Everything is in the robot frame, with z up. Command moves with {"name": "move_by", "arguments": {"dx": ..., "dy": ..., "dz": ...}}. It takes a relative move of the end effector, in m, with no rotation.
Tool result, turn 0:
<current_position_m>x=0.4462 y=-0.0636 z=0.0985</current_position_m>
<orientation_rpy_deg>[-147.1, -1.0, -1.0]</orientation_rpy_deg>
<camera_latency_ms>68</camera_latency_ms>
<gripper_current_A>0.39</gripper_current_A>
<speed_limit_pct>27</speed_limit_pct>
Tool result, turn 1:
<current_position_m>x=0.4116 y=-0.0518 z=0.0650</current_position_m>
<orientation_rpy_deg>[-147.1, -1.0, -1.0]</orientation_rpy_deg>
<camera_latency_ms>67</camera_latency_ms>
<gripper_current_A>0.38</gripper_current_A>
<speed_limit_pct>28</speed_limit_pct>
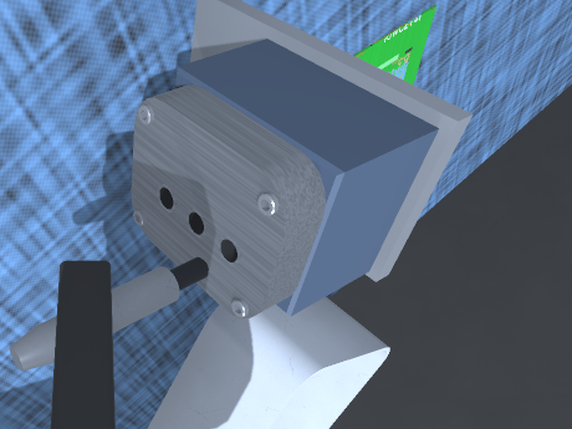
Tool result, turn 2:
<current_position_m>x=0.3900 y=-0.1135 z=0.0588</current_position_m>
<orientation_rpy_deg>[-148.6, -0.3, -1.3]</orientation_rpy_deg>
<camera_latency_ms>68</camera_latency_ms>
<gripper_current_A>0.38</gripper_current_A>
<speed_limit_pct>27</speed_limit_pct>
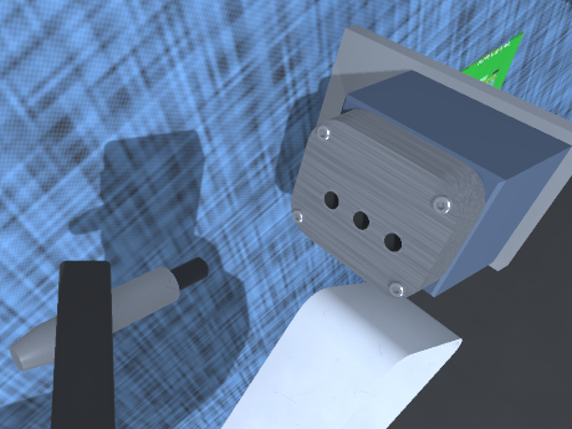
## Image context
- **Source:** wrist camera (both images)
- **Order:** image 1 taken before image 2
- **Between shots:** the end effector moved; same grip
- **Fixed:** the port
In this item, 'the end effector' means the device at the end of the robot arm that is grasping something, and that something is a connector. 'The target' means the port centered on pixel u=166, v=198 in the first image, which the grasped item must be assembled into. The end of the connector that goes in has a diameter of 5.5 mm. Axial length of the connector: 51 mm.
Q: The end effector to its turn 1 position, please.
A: {"name": "move_by", "arguments": {"dx": 0.0216, "dy": 0.0617, "dz": 0.0062}}
